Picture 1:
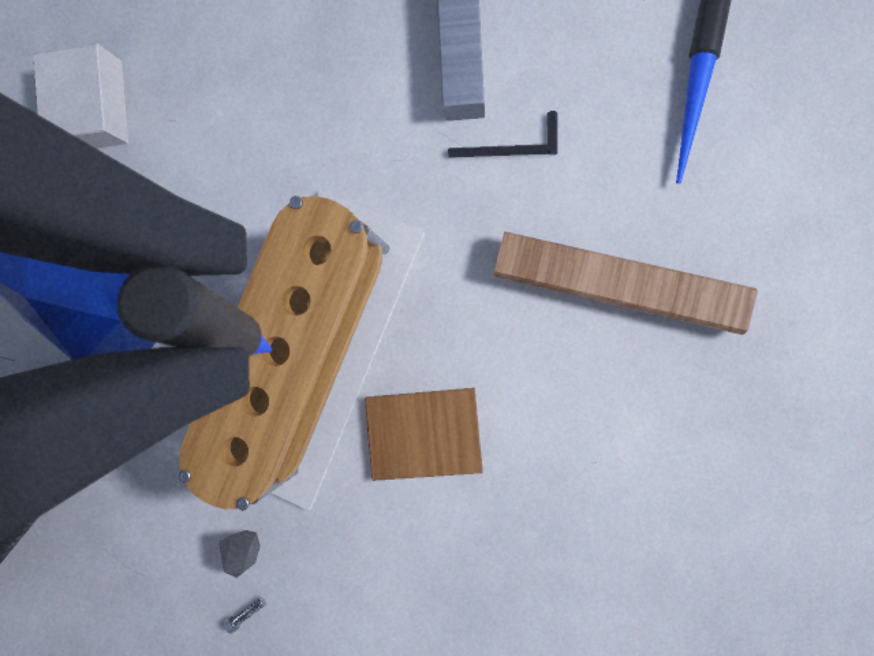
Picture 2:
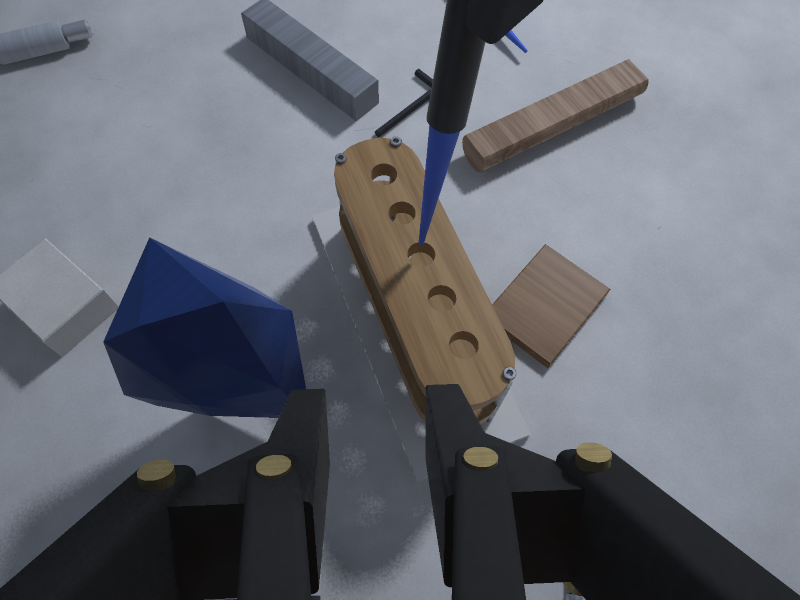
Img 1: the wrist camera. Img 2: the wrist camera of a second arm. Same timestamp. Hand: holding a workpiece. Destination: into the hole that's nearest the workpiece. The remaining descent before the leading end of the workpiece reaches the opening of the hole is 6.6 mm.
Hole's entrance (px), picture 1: [275, 351]
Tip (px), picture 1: [269, 349]
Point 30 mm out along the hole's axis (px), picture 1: [239, 353]
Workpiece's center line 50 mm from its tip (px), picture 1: [239, 337]
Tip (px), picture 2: [421, 243]
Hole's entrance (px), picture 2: [421, 254]
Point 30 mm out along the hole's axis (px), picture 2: [425, 208]
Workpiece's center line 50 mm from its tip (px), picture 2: [444, 128]
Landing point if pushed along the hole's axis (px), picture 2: [420, 252]
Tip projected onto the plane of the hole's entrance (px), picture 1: [276, 349]

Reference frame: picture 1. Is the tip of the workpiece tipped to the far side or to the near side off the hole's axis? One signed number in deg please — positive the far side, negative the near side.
13.0

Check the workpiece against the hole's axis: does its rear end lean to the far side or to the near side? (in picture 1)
Near side

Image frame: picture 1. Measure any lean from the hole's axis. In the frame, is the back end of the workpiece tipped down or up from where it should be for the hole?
up

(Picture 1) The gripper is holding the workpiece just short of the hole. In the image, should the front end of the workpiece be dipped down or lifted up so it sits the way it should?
up

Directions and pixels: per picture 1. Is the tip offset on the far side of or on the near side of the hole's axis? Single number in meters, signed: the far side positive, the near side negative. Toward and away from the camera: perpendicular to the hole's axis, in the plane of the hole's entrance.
-0.0002

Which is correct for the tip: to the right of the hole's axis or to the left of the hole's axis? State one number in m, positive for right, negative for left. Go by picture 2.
-0.0005

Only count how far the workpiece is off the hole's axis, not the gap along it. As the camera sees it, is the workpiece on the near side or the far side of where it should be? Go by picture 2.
the far side

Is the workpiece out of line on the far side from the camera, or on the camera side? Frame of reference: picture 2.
On the far side from the camera, 0.6 mm.
